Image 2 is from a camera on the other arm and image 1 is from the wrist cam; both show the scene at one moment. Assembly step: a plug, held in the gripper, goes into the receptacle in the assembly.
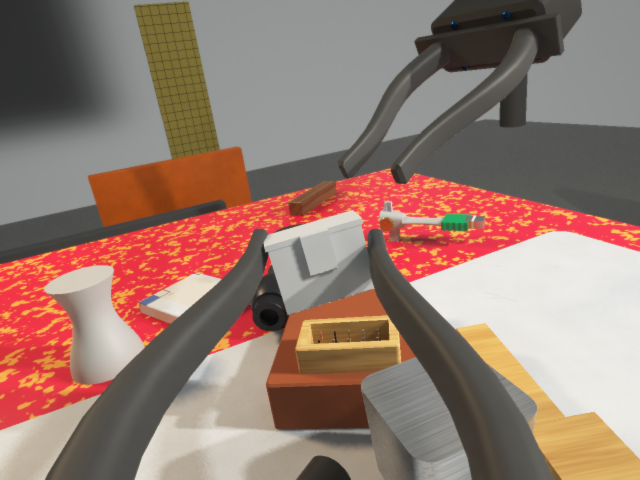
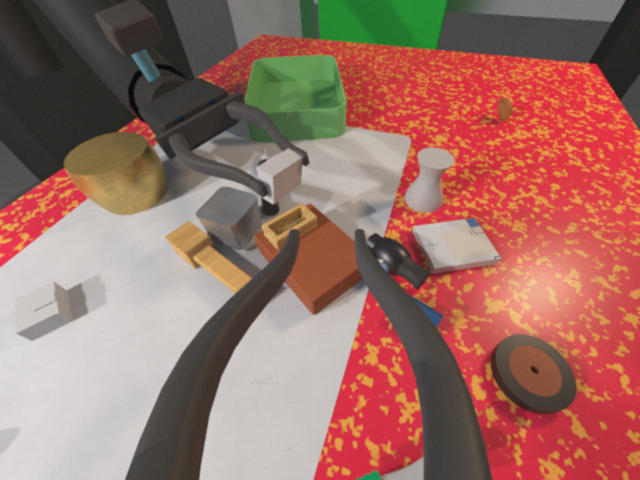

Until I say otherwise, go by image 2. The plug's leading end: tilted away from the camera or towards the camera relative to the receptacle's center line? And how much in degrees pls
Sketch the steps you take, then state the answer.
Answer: If it were straight, the plug would be seen about 50° from end-on
It's seen about 51° from end-on
Its tail end leans 51 - 50 = 1° away from the camera, so its leading end points towards the camera
Answer: towards, 1°
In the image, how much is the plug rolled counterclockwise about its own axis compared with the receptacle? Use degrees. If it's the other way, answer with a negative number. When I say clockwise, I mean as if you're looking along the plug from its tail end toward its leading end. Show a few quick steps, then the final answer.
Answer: Across its leading end, its midline runs from (274, 186) to (288, 194)
Matched to the receptacle, that would run from (275, 185) to (286, 195)
So it's rolled about 16° counterclockwise
Answer: 16
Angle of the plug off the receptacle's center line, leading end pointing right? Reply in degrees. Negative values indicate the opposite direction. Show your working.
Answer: Leading end at (280, 190)
20 mm back along its center line: (280, 169)
If it were straight, that would be at (276, 169)
The difference has a component of 4.1 px right
At about 1.36 px/mm, that's 4.1 / 1.36 = 3.0 mm
Its tail end leans asin(3.0 / 20) = 9° that way, so its leading end points left
Answer: -9
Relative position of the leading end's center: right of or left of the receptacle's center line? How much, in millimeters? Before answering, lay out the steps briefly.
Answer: Leading end at (280, 190), receptacle at (289, 221)
Gap along the axis ≈ 24.0 mm
Pushed straight in, it lands at (285, 211)
Its miss has a component of 2.3 px left
Scale that way ≈ 1.2 px/mm
Offset = 2.3 / 1.2 = 1.9 mm
Answer: left, 1.9 mm
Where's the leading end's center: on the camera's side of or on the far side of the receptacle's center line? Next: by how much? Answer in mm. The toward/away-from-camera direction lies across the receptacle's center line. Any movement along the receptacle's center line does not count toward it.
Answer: far side, 12.0 mm
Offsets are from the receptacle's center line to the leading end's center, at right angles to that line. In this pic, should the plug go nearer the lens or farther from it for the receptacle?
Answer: Nearer
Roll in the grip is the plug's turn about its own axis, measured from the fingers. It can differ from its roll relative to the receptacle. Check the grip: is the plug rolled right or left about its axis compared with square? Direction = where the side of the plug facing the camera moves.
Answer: right
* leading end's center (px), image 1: (329, 294)
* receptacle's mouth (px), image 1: (347, 331)
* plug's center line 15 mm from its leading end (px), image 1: (319, 257)
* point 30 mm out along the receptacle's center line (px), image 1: (339, 265)
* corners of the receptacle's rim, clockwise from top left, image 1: (310, 323), (388, 319), (389, 340), (305, 344)
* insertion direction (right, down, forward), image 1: [0.13, 0.93, 0.35]
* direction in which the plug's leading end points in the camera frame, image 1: [0.25, 0.93, 0.27]
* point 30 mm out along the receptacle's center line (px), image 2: (284, 193)
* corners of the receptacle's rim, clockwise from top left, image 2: (267, 225), (300, 207), (311, 216), (277, 236)
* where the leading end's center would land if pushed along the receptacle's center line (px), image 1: (337, 348)
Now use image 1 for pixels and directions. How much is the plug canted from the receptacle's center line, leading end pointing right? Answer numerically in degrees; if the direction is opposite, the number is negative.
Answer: 7
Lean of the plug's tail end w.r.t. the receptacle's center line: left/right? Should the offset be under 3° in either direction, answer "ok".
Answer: left
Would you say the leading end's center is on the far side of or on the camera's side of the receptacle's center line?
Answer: camera's side
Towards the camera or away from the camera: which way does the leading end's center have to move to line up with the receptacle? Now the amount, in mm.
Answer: away, 11.0 mm
